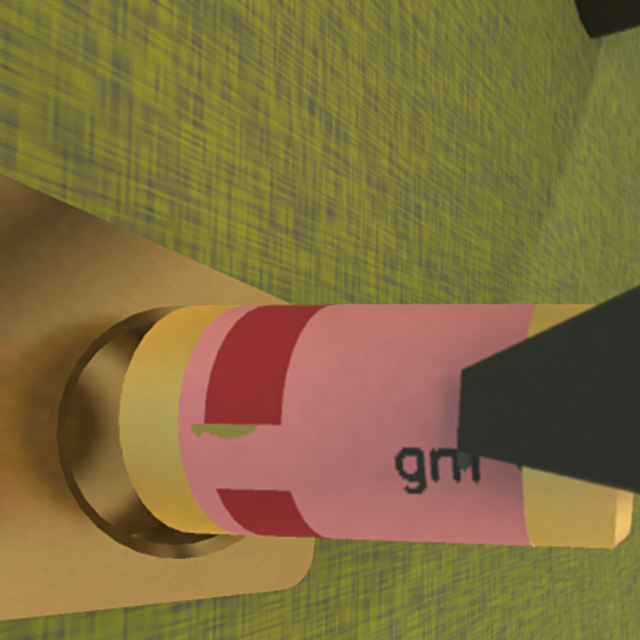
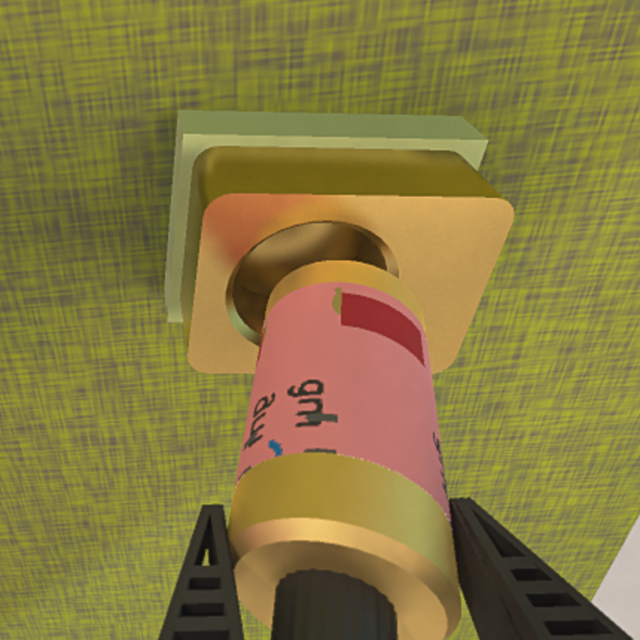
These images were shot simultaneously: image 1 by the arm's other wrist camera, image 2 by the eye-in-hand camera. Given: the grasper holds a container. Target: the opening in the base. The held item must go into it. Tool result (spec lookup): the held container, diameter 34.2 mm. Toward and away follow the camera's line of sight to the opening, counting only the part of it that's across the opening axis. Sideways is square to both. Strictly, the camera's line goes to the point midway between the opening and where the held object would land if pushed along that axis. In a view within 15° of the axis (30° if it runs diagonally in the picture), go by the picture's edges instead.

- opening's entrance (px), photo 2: (311, 292)
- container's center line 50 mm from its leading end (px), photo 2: (337, 510)
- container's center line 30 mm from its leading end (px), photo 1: (388, 422)
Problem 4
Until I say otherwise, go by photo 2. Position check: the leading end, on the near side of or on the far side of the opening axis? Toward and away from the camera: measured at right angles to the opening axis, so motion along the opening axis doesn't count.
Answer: far side
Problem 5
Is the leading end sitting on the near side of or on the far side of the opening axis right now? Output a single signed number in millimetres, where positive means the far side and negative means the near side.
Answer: 4
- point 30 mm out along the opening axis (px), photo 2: (351, 389)
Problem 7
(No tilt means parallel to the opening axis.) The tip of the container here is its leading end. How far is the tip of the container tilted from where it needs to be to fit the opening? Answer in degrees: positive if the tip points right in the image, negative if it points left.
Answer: +16°
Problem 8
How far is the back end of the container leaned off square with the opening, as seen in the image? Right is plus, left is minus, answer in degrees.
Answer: -16°
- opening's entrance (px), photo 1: (200, 431)
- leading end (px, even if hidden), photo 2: (342, 315)
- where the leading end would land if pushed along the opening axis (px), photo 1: (168, 420)
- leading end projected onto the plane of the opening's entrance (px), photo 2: (333, 295)
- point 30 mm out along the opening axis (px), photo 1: (341, 429)
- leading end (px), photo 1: (198, 419)
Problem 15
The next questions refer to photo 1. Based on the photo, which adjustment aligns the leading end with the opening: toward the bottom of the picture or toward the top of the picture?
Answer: down
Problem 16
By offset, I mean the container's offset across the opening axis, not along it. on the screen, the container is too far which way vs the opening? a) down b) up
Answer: b
